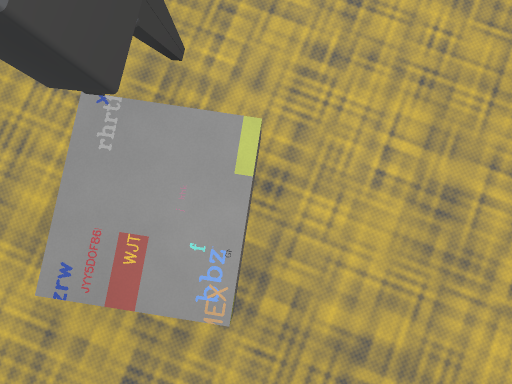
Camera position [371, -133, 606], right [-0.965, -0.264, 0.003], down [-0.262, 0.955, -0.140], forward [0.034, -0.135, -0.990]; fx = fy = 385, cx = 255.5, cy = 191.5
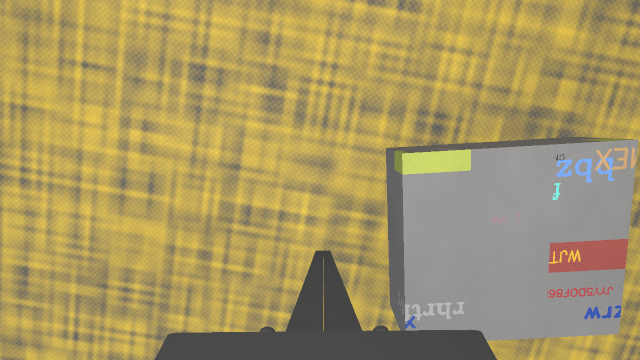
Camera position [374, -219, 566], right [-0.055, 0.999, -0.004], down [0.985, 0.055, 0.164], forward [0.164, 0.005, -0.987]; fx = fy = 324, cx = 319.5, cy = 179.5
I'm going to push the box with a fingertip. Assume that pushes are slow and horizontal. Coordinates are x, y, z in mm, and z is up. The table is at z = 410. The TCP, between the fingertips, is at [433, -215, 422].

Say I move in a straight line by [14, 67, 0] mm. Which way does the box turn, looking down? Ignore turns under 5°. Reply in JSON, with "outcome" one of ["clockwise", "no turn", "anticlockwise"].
{"outcome": "anticlockwise"}

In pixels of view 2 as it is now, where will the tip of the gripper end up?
[461, 290]

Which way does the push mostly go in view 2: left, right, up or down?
right

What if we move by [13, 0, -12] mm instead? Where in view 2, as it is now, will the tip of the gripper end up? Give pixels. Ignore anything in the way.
[321, 269]
